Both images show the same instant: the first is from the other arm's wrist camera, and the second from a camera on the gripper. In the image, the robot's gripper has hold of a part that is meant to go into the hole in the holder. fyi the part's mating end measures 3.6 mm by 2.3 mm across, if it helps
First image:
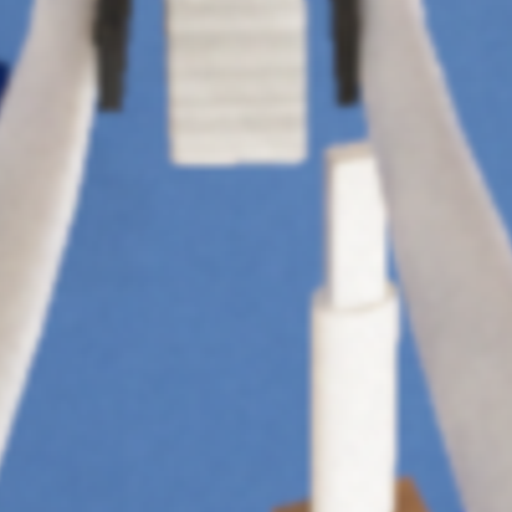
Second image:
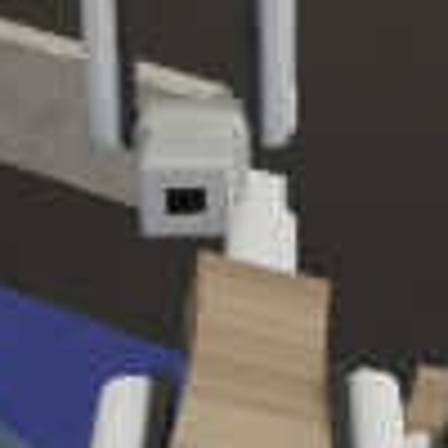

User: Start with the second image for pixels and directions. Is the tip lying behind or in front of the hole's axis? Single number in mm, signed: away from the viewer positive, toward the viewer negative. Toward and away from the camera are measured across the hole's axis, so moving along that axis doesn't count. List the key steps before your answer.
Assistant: The second image: tip at [264, 183], hole at [185, 200]
The first image: tip at [355, 152], hole at [239, 133]
Let g be the gap along the axis, d the offset away from the second image's camera, and s the offset to the right in the second image
s ≈ 7.6 mm
In the second image it looks -3.0 mm out along the axis: 0.28 g + 0.96 d - 0.07 s = -3.0
In the first image it looks 1.6 mm out along the axis: 0.83 g - 0.56 d - 0.05 s = 1.6
Solving: g = 0.5 mm, d = -2.7 mm
Answer: -2.7
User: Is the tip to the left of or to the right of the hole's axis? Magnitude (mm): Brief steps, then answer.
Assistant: Tip at [264, 183], hole at [185, 200]
Gap along the axis ≈ 0.6 mm
Pushed straight in, it lands at [264, 181]
Its miss has a component of 76.7 px to the right
Scale that way ≈ 10.05 px/mm
Offset = 76.7 / 10.05 = 7.6 mm
Answer: 7.6 mm right
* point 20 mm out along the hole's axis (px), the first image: [246, 361]
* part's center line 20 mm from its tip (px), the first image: [353, 379]
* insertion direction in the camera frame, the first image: [0.01, -0.88, -0.47]
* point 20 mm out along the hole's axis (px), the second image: [176, 263]
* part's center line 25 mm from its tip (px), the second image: [260, 262]
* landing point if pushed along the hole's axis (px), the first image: [355, 145]
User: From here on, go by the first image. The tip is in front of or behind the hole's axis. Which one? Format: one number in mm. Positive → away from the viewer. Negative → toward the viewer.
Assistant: -1.8
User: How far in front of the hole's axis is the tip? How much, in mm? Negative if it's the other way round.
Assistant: 1.8
